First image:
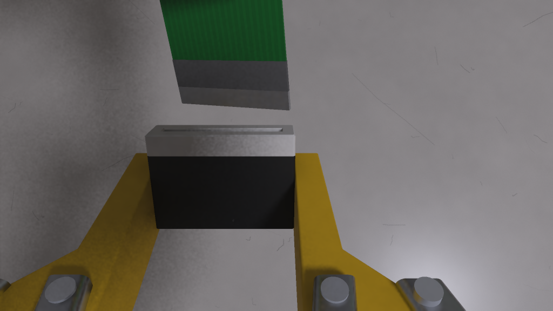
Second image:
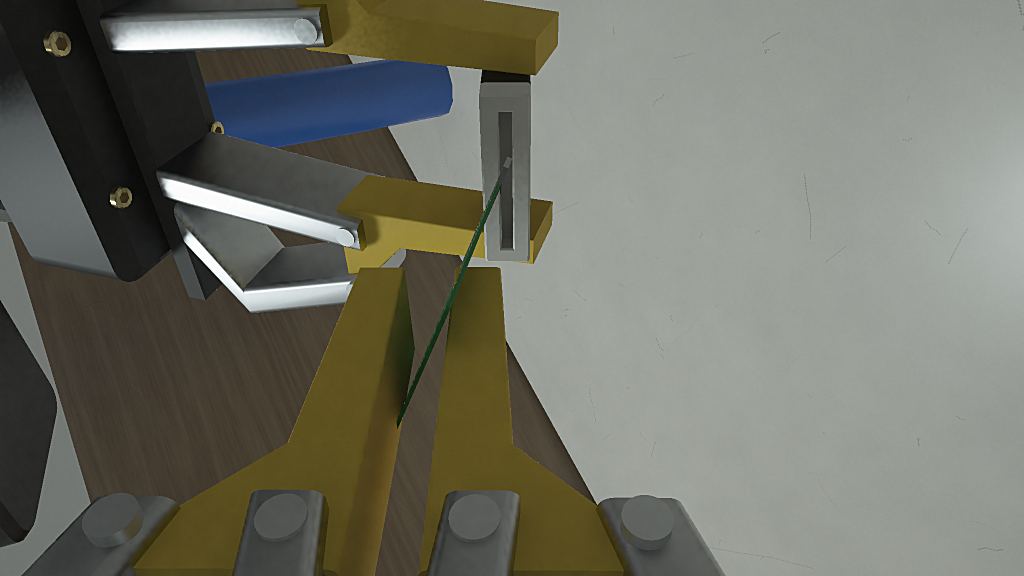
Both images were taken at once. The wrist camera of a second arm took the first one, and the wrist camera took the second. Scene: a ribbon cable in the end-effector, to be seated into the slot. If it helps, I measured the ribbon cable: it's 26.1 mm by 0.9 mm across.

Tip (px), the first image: (233, 106)
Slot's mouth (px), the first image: (222, 129)
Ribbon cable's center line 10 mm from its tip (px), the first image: (226, 60)
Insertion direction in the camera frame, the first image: [0.00, 0.94, 0.35]
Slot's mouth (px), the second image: (506, 185)
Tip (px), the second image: (482, 221)
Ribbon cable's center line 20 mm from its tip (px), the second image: (456, 283)
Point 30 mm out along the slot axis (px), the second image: (502, 291)
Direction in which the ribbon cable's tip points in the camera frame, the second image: [0.16, -0.54, 0.83]
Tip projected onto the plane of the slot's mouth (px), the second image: (483, 201)
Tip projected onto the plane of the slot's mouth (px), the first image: (234, 134)
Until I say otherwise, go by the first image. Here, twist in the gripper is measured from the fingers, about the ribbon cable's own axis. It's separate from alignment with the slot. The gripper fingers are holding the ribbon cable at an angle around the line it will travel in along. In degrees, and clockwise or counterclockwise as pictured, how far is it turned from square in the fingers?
22 degrees, clockwise
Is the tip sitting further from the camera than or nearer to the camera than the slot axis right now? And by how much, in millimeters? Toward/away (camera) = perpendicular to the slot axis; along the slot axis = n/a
4.5 mm nearer
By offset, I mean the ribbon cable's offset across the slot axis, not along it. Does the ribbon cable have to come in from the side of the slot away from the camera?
No
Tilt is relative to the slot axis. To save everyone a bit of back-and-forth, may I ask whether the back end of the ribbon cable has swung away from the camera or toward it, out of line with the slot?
Toward
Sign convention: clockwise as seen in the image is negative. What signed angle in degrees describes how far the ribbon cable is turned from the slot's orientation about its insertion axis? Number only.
-22
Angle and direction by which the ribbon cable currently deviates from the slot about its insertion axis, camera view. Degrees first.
22° clockwise
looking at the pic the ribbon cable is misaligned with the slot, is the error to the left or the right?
to the right
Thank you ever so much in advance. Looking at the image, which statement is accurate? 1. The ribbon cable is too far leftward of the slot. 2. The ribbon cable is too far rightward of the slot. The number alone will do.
2
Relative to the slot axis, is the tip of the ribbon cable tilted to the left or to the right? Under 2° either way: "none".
Right
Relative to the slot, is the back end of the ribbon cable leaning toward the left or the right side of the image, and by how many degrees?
Toward the left side, 6 degrees
